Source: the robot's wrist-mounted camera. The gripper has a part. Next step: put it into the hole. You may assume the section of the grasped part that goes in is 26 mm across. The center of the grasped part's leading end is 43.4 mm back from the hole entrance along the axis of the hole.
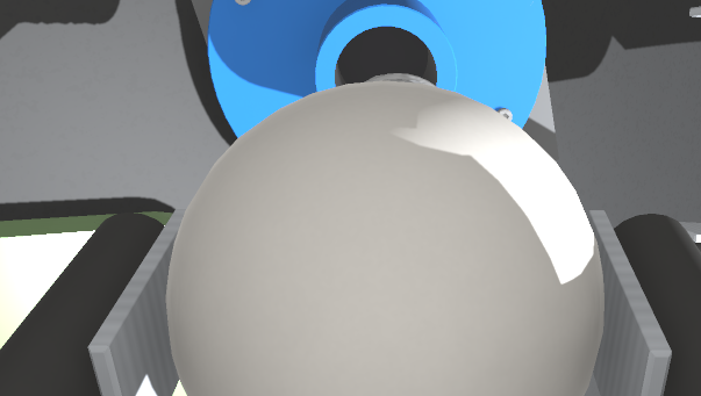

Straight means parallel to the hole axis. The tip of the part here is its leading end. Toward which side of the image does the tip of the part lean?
Right
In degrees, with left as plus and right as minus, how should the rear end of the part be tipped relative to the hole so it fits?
-5°
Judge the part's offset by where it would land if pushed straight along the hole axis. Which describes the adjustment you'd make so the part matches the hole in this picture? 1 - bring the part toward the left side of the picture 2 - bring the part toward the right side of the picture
1
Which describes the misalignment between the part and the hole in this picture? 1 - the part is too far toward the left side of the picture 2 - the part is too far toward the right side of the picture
2
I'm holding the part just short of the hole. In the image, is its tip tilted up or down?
Up
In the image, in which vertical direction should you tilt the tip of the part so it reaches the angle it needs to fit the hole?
Down
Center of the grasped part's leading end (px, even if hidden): [398, 129]
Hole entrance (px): [386, 78]
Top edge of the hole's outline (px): [385, 26]
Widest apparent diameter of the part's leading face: 111 px
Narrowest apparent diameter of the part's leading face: 103 px
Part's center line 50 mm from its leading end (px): [389, 256]
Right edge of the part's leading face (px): [454, 130]
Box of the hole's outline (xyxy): [334, 26, 437, 126]
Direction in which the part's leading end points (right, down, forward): [0.03, -0.47, 0.88]
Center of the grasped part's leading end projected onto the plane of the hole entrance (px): [389, 77]
